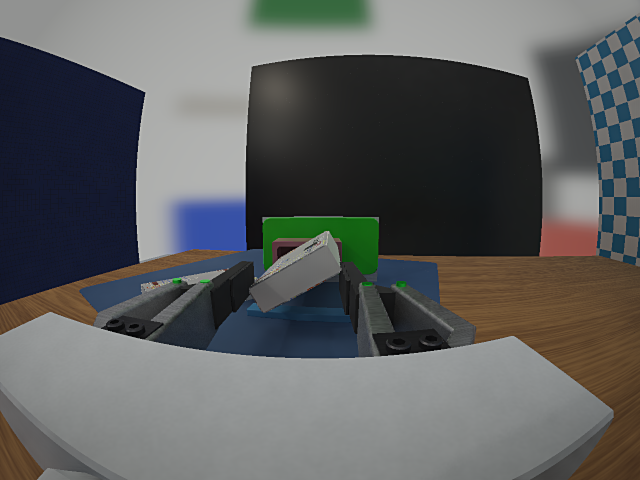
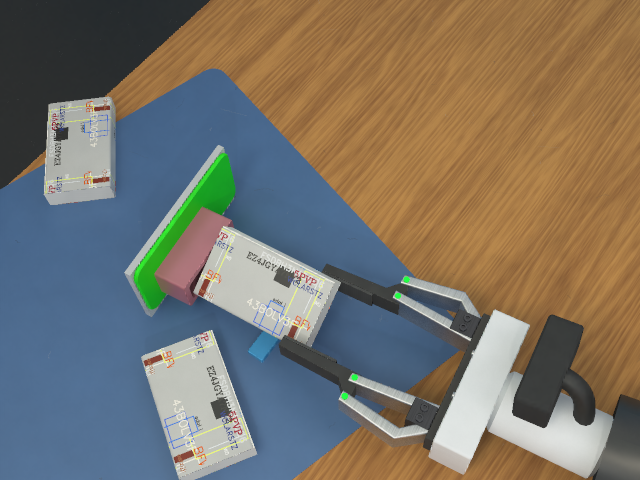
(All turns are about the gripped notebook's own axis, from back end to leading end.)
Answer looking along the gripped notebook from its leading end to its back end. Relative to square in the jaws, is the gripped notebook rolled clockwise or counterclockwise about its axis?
clockwise
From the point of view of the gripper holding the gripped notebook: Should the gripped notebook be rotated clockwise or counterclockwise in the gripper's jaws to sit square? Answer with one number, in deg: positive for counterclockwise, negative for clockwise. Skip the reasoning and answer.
-30.4
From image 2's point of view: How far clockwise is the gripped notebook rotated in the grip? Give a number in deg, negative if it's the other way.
-30.4
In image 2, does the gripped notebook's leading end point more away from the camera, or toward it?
away
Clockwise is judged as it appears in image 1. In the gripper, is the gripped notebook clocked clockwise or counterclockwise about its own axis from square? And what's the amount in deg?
30.4° counterclockwise
